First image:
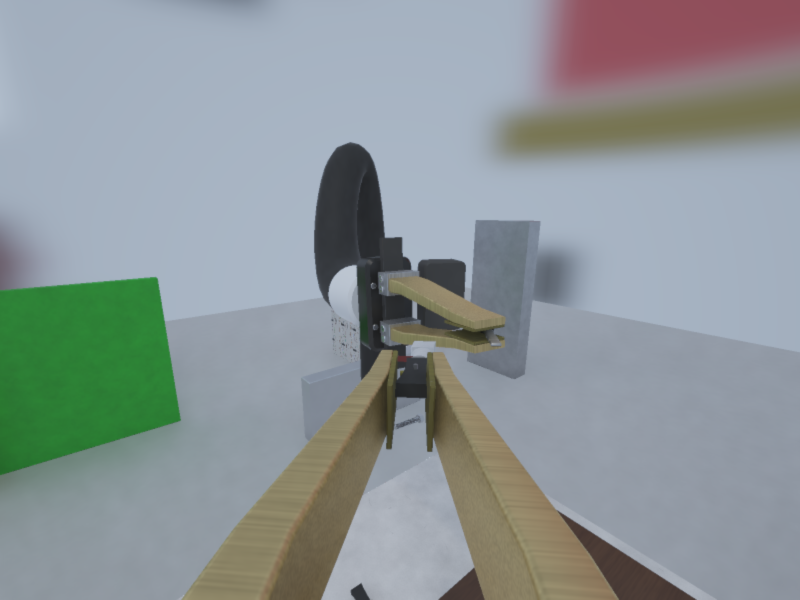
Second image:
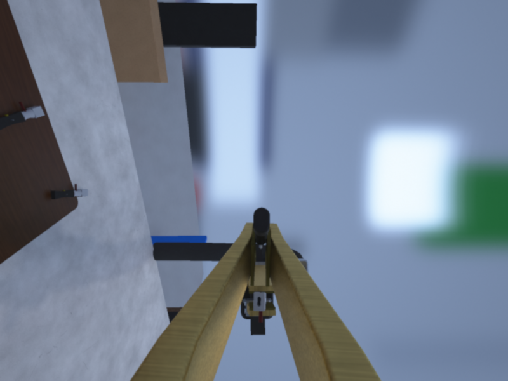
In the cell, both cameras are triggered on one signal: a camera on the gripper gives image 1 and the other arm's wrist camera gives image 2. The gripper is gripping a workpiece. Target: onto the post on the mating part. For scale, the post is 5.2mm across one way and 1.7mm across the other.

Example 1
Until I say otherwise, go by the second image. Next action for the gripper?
Tilt the workpiece's rear end 3° to the left and 3° toward the top of the picture, pivoting on its leading end. Move the workpiece 0.002 m to the right and 0.034 m toward the top of the picture. Then slide it straight on.

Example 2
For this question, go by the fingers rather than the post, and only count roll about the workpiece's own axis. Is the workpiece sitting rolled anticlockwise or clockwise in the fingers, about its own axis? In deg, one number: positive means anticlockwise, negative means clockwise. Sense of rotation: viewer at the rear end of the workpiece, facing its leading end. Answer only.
3
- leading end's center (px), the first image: (424, 348)
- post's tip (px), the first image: (496, 345)
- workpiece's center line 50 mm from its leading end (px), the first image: (413, 380)
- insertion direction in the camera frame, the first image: [0.12, -0.19, 0.98]
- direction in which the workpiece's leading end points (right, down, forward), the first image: [0.17, -0.13, 0.98]
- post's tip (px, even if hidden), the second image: (260, 244)
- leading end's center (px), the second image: (259, 301)
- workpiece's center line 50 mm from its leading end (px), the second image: (263, 298)
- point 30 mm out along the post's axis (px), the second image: (260, 249)
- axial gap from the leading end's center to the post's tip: 0.004 m
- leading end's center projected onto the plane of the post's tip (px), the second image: (259, 302)
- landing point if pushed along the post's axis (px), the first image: (424, 345)

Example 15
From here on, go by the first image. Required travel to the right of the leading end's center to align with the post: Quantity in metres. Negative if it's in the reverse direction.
0.033

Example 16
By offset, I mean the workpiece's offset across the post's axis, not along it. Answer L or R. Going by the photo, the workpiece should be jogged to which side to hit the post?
R
